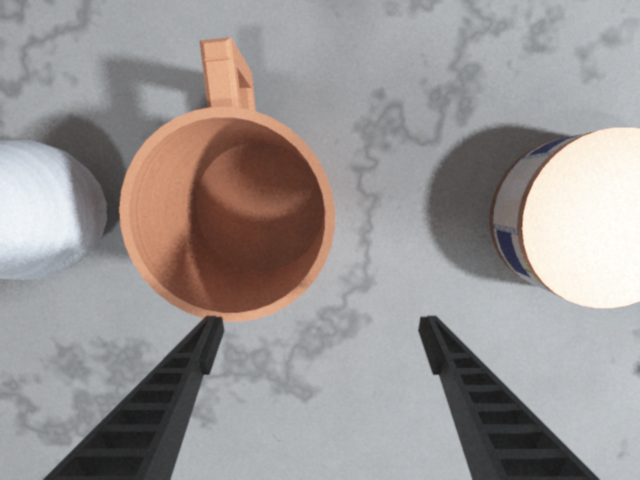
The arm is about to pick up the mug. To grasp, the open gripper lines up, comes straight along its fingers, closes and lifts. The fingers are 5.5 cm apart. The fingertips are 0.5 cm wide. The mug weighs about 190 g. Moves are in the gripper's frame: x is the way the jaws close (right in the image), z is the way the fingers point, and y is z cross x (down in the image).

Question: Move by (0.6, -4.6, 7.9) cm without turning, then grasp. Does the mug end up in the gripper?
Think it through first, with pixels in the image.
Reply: Open fingertips: (269, 108) and (402, 108)
Their height above the table: 5.1 cm
Way in: a finger hits the mug at (258, 124).
Answer: No.
